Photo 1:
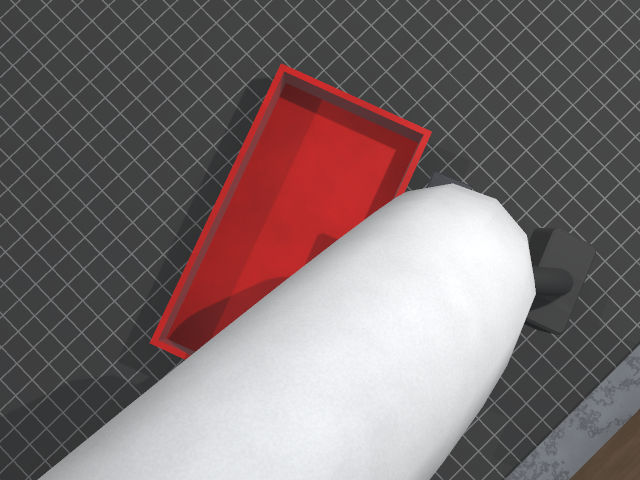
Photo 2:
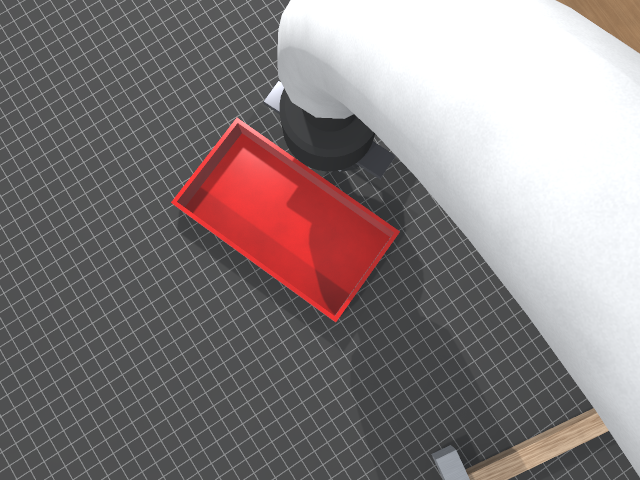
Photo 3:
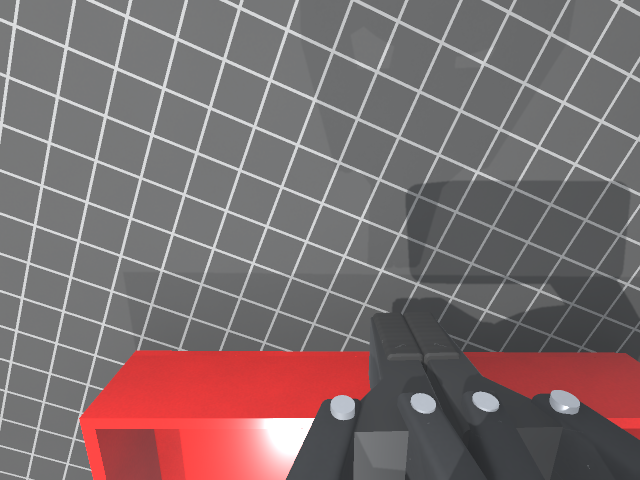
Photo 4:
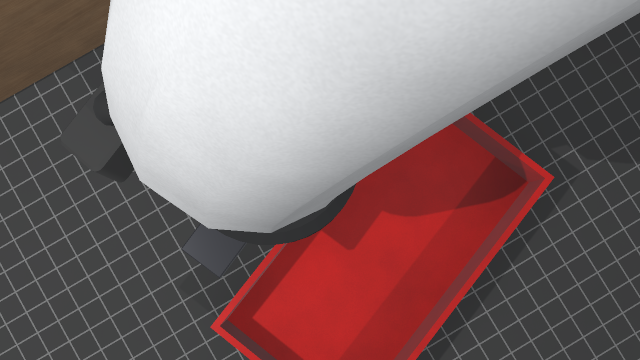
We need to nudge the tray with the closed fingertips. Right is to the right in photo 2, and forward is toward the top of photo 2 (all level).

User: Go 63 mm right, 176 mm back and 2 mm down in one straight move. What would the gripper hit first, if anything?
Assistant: The tray
